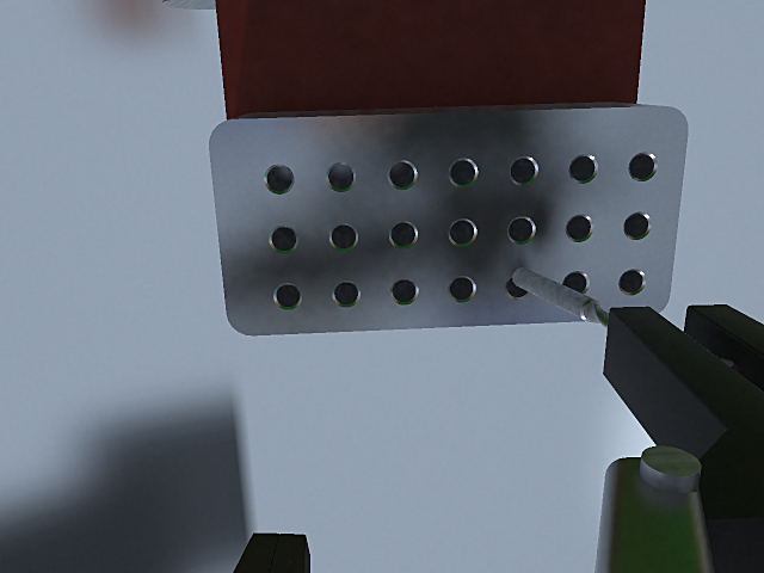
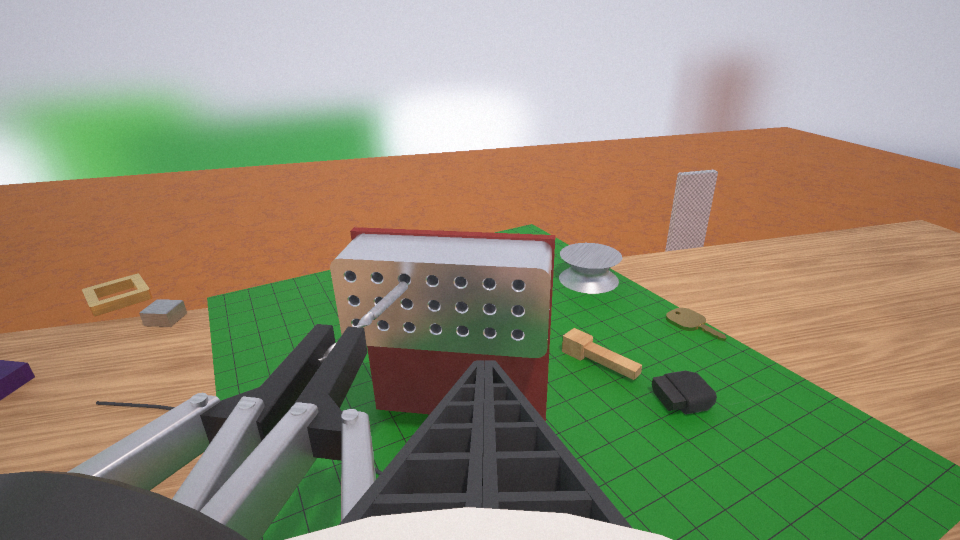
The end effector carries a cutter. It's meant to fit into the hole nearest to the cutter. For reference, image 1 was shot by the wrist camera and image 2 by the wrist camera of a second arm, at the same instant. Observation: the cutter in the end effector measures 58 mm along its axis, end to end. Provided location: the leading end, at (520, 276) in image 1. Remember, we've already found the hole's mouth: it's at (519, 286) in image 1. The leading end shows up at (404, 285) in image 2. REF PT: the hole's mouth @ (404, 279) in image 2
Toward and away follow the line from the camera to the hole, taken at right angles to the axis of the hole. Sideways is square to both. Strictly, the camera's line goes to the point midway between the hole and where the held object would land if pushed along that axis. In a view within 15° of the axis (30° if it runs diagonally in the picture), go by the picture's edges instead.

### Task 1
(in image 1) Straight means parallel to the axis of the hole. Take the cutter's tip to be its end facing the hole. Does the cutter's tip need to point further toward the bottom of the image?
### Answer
No
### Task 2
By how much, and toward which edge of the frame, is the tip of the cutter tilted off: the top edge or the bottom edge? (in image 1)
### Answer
2° toward the bottom edge
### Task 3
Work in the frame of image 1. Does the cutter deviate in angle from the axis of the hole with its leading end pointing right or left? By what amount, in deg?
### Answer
left, 14°
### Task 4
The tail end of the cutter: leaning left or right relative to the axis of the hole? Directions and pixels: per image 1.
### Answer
right
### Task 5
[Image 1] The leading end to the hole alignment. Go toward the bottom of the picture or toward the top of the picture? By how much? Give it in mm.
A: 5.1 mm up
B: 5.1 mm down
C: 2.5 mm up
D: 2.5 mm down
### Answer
D
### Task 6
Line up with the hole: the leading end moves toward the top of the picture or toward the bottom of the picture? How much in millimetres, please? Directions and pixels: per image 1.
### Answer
down, 2.5 mm
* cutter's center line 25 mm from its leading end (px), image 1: (588, 309)
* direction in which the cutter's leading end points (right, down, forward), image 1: [-0.29, -0.25, 0.92]
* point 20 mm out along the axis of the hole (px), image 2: (390, 302)
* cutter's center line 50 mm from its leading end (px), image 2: (333, 351)
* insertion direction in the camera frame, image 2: [0.15, -0.45, 0.88]
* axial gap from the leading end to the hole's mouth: 0.6 mm
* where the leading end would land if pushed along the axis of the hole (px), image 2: (404, 284)
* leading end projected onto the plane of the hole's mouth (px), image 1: (519, 275)
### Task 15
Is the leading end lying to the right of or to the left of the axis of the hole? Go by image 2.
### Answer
right
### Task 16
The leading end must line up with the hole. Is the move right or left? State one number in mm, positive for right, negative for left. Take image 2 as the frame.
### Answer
-1.3
